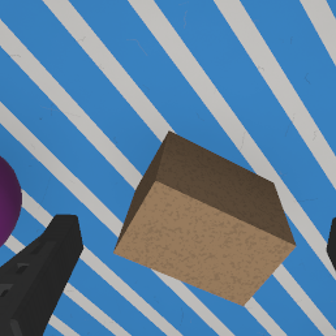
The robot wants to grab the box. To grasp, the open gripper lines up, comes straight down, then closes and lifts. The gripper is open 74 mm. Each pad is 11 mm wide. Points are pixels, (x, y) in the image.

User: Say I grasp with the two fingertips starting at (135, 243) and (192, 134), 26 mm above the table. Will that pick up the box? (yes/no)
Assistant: yes
